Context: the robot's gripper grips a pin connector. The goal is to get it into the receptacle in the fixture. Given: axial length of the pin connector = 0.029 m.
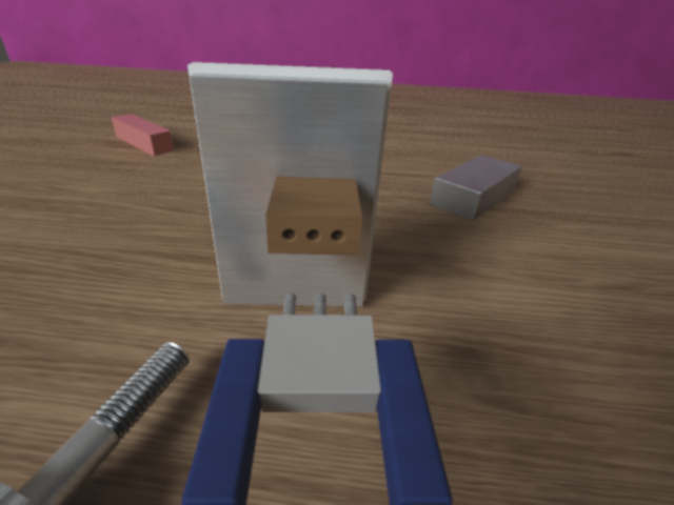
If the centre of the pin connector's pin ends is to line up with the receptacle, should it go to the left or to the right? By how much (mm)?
Left, 2.4 mm
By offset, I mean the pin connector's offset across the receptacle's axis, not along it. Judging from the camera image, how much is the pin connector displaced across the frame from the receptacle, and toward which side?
2.4 mm toward the right
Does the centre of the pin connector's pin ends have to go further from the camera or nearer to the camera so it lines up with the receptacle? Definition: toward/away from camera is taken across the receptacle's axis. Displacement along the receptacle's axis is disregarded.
Nearer
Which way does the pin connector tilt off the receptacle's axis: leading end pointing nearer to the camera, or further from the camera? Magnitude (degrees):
Nearer, 8.1 degrees
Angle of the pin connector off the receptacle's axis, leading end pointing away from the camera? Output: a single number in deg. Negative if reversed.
-8.1
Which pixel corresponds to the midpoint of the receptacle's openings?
(313, 235)
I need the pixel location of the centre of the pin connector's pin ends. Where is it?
(320, 297)
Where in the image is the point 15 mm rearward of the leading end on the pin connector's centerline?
(319, 344)
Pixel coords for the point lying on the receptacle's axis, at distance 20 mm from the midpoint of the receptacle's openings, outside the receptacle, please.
(312, 272)
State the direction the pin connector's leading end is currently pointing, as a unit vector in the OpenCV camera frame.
[-0.01, -0.65, 0.76]
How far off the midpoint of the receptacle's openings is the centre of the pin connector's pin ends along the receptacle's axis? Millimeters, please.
27.6 mm
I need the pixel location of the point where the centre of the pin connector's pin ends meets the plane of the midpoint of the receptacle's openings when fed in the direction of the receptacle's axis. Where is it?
(321, 242)
